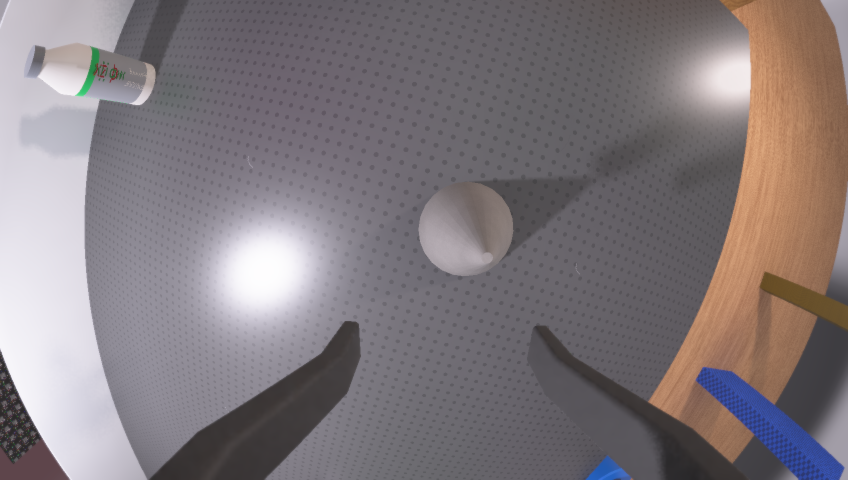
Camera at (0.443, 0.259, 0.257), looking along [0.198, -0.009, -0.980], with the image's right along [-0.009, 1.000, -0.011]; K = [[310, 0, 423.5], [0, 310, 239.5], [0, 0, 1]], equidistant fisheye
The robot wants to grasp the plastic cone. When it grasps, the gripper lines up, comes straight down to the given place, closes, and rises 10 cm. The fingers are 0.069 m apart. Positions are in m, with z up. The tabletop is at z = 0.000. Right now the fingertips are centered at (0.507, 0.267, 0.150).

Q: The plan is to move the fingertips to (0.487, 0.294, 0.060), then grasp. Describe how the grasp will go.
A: It's held firmly, and lifts cleanly.

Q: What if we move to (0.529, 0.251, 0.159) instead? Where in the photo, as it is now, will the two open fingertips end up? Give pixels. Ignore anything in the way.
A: (322, 391) and (488, 400)

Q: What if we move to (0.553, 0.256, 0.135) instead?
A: (353, 400) and (487, 405)

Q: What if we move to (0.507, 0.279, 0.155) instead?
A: (387, 347) and (558, 347)

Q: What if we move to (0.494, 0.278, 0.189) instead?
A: (366, 373) and (602, 367)

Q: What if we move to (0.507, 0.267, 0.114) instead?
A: (373, 305) and (507, 309)

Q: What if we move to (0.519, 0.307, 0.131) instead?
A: (454, 344) and (585, 340)

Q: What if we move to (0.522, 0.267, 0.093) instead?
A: (381, 315) and (497, 318)

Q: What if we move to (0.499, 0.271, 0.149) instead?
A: (368, 322) and (539, 325)
